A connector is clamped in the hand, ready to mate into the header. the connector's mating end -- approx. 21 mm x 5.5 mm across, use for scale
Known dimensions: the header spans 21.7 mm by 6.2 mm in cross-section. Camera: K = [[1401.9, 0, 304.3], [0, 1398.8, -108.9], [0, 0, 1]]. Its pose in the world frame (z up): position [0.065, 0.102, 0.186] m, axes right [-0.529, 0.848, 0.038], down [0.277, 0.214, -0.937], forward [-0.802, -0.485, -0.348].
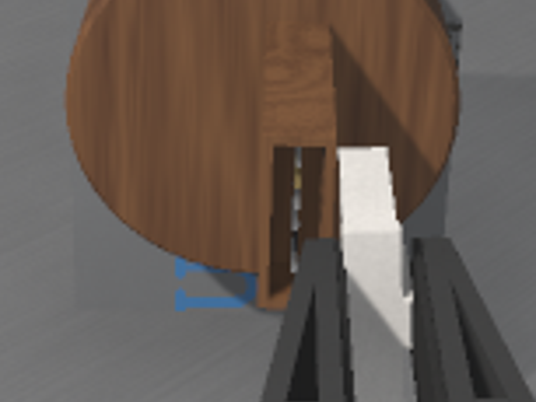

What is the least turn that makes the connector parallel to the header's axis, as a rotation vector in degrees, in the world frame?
[-1, 2, 0]
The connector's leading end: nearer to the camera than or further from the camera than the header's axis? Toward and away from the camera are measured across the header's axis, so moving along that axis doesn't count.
Nearer
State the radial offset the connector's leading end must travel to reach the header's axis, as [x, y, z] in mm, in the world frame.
[4.3, -6.7, -1.7]
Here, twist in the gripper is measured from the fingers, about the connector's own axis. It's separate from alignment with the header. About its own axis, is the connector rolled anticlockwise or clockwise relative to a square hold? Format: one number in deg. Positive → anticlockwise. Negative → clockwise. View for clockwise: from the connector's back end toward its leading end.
1
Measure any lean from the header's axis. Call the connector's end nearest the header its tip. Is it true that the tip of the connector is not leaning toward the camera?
Yes
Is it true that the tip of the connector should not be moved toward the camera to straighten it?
No
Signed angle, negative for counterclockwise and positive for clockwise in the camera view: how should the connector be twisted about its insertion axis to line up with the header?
4°
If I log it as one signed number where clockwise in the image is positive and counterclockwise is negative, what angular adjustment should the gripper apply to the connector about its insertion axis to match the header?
4°
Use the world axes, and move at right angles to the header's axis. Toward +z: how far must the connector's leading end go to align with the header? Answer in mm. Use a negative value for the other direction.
-1.7
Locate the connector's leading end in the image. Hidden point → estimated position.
(364, 226)
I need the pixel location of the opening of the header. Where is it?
(296, 225)
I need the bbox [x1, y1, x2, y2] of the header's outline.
[267, 145, 326, 301]
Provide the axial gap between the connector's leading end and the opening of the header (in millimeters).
2.5
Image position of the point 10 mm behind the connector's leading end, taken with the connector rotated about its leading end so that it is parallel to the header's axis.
(368, 277)
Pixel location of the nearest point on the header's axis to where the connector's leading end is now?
(296, 237)
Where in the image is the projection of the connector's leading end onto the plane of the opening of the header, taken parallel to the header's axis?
(363, 214)
